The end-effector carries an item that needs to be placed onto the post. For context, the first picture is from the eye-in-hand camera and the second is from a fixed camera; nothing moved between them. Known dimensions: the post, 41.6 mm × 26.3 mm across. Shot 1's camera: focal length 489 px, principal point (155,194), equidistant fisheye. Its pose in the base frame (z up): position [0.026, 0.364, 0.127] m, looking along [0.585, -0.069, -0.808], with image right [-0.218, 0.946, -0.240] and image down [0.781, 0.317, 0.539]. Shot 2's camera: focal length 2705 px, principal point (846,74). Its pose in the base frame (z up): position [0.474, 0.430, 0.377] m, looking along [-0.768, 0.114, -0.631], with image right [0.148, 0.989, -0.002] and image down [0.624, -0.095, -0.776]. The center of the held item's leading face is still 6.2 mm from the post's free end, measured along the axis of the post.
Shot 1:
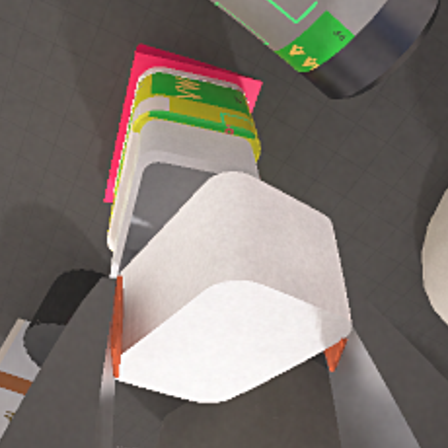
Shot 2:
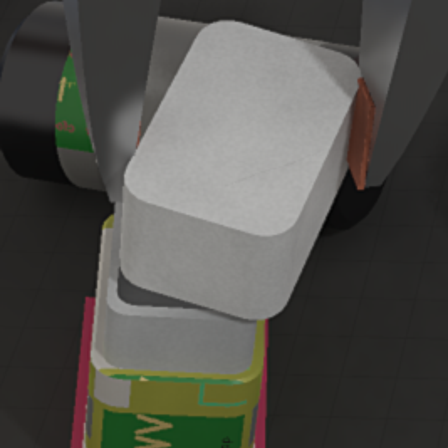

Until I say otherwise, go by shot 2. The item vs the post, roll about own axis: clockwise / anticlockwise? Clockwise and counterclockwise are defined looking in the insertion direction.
Clockwise
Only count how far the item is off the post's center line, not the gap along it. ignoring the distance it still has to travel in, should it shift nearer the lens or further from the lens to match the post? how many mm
nearer the lens, 2 mm
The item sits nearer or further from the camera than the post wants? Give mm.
Further, 2 mm.
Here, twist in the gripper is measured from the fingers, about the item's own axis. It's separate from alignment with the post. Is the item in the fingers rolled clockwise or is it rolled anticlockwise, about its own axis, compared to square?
Clockwise
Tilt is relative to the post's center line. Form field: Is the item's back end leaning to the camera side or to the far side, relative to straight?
The back end leans 9.0° to the camera side.
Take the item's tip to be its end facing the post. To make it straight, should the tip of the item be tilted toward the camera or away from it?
The tip should be tilted 9.0° toward the camera.
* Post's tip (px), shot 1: (179,236)
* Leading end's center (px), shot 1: (219,256)
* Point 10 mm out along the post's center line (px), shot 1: (180,267)
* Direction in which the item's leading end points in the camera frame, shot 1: [0.07, -0.71, 0.70]
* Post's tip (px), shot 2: (187,238)
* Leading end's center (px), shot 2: (237,210)
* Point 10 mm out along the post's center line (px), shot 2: (190,197)
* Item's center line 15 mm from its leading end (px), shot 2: (243,157)
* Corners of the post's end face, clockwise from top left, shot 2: (119,159), (262,169), (258,322), (105,313)
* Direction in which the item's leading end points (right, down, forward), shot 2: [-0.22, 0.67, 0.71]
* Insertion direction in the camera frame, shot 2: [-0.22, 0.78, 0.59]
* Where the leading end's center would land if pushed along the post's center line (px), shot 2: (234,236)
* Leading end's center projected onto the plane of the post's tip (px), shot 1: (217,237)
